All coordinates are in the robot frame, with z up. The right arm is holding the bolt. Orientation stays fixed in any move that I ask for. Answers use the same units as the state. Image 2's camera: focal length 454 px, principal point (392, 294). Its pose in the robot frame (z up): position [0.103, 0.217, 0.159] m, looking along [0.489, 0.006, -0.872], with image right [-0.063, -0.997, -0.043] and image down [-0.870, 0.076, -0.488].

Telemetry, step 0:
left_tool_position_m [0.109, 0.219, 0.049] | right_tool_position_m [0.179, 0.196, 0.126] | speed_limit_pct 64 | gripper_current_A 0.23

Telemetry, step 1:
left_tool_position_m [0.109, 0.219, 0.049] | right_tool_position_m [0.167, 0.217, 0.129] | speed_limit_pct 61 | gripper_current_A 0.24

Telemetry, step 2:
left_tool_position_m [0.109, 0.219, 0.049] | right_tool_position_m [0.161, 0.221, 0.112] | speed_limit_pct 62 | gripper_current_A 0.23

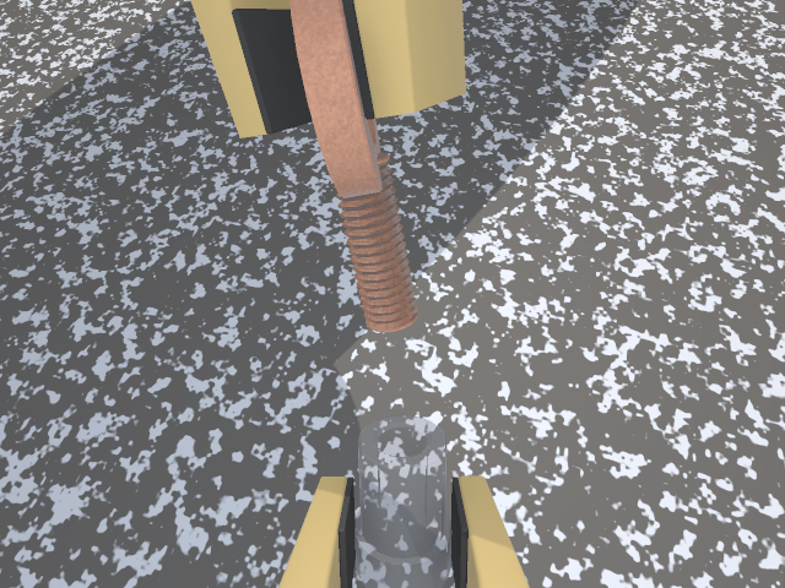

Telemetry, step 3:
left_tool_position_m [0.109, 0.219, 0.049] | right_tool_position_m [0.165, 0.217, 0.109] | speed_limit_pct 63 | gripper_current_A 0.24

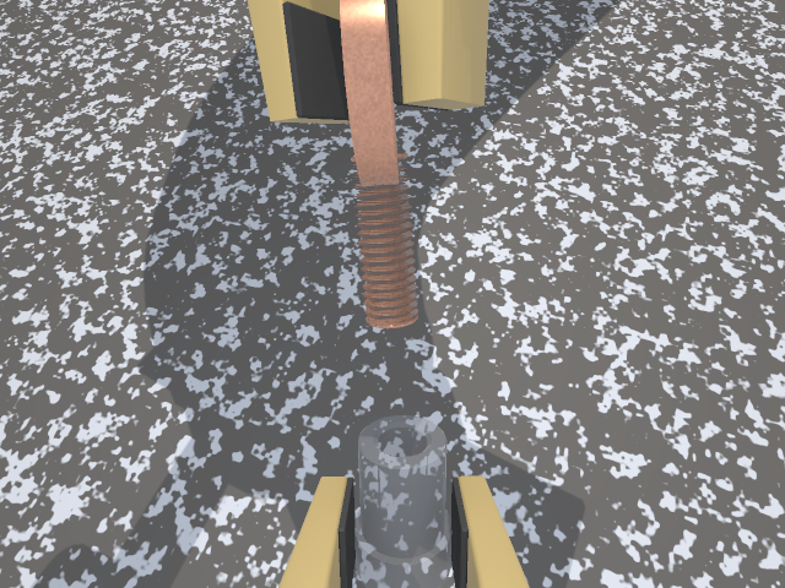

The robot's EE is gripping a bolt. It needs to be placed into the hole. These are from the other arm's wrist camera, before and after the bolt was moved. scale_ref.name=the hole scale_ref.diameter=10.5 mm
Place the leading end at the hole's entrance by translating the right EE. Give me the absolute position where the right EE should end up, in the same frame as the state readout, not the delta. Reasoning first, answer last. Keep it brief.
Now at [0.165, 0.217, 0.109]
Move by [-0.017, 0.000, -0.020]
x: 0.165 - 0.017 = 0.148
y: 0.217 + 0.000 = 0.217
z: 0.109 - 0.020 = 0.089
Answer: [0.148, 0.217, 0.089]
